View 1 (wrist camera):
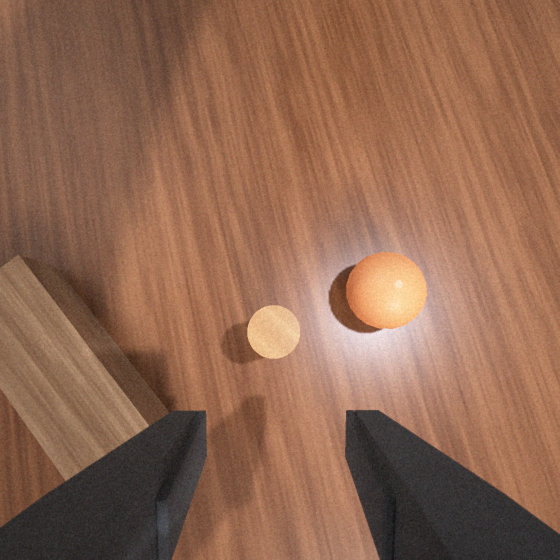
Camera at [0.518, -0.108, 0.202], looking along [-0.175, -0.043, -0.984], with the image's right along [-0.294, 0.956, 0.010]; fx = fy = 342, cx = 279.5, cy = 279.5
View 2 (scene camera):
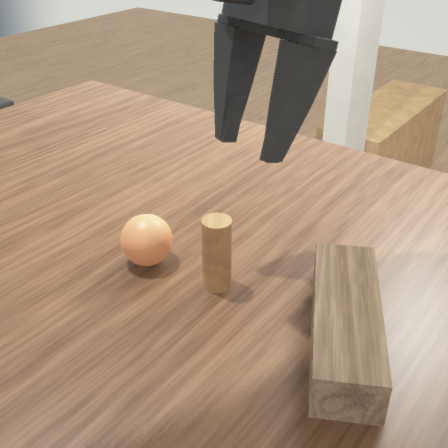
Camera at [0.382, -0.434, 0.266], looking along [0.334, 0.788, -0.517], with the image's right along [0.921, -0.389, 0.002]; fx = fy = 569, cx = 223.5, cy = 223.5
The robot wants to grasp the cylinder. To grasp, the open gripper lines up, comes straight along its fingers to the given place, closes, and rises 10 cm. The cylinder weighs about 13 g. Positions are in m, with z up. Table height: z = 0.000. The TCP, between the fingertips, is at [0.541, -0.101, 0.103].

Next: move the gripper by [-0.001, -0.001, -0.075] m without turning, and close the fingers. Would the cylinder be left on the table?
Yes

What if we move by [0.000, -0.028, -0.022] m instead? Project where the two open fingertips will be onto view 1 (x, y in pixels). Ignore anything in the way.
[141, 390] and [252, 390]
